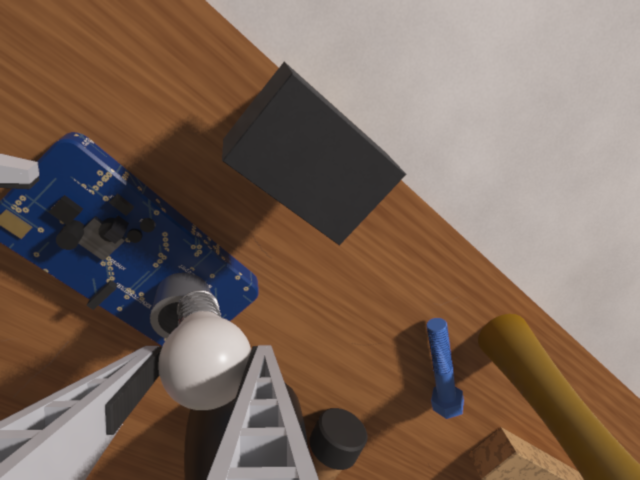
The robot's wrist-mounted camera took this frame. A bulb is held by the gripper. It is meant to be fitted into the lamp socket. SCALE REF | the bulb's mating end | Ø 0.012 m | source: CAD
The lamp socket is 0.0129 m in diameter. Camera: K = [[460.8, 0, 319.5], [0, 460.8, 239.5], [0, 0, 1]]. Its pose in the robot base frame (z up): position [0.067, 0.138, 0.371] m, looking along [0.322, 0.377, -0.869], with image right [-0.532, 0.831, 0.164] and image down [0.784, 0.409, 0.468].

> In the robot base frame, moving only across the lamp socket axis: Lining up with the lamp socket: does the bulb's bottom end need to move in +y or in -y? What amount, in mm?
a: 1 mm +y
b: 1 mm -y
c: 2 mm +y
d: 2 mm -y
d
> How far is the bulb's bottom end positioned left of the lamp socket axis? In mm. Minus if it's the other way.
-5
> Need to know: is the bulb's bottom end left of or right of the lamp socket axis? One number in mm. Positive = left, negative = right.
-5
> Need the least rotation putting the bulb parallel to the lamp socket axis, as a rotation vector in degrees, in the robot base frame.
[6, 7, 0]
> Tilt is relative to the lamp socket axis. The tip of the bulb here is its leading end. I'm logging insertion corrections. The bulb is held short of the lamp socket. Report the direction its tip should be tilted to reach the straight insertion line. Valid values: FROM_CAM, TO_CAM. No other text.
TO_CAM
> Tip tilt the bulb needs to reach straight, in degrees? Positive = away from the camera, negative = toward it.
-5°
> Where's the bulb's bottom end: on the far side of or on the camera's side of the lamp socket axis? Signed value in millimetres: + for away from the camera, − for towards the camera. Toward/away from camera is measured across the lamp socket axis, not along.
-7
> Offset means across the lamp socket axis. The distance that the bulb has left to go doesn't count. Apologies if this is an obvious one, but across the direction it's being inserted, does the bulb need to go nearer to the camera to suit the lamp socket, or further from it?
further
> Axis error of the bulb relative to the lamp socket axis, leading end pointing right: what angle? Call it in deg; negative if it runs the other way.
-8
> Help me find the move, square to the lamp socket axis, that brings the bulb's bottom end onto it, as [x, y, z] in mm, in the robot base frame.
[8.5, -2.0, 0.0]
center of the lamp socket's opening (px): (179, 319)
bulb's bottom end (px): (197, 306)
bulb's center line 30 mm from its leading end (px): (208, 373)
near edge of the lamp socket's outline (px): (182, 302)
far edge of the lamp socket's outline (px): (177, 335)
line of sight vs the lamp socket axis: 38 degrees
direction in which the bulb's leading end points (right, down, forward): [-0.31, -0.41, 0.86]
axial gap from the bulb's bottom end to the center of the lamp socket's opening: 3 mm
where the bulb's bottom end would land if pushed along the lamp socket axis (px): (198, 301)
